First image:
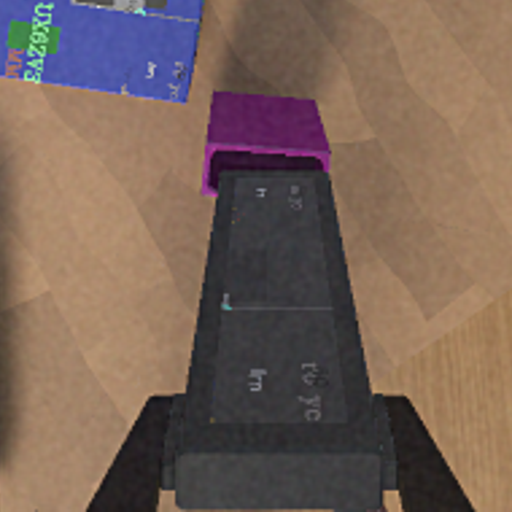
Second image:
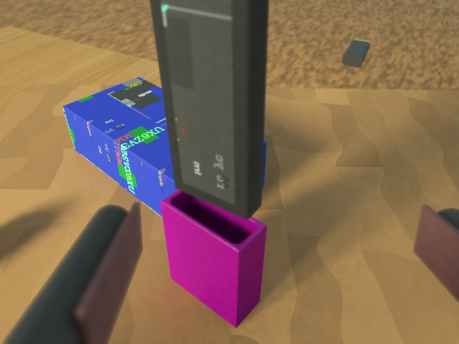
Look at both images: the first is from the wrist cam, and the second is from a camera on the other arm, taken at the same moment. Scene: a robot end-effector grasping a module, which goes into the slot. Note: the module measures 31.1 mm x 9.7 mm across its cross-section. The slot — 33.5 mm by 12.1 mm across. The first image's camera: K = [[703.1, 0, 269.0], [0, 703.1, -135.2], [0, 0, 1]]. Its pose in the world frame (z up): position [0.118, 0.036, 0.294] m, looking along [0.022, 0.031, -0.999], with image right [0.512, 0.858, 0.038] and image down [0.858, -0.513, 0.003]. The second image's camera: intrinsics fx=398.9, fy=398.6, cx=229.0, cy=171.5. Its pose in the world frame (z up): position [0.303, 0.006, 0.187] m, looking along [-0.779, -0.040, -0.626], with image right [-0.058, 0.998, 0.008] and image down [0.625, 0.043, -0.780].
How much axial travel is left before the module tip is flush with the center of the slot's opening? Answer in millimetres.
8.7 mm
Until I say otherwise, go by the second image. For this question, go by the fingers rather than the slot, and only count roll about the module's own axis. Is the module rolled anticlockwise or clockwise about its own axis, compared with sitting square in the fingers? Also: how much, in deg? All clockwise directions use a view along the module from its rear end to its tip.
0°
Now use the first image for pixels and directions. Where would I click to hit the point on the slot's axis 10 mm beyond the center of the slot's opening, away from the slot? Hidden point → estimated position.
[267, 189]
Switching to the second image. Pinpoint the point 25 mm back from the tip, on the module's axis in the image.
[213, 135]
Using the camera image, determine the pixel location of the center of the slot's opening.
[212, 212]
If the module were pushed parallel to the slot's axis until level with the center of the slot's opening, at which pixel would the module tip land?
[217, 214]
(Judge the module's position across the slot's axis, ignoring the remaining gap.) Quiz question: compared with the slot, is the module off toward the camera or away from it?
Toward it
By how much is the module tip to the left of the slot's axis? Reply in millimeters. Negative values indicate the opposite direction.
-1.8
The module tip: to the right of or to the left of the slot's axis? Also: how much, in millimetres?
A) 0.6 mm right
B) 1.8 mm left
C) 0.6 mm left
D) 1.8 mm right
D
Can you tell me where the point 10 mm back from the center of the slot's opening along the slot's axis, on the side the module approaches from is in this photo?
[211, 191]
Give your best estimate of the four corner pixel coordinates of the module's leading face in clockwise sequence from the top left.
[176, 188], [190, 176], [260, 205], [247, 220]
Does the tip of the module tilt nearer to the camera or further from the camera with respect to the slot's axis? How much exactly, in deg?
1° nearer
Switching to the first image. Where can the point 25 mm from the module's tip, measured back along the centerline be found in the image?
[275, 233]
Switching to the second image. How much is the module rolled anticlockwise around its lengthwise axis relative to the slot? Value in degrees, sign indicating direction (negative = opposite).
6
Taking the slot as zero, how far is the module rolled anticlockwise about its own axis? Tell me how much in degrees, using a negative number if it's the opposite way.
6
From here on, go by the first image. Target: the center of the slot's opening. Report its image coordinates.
[266, 174]
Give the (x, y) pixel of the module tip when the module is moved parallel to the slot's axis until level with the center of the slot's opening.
[273, 173]
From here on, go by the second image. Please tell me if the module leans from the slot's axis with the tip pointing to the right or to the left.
Right
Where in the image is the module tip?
[216, 196]
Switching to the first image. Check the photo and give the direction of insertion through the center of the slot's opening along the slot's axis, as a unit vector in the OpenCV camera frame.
[-0.04, 0.00, 1.00]
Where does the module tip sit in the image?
[274, 187]
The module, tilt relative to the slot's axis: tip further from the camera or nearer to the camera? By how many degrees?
0°
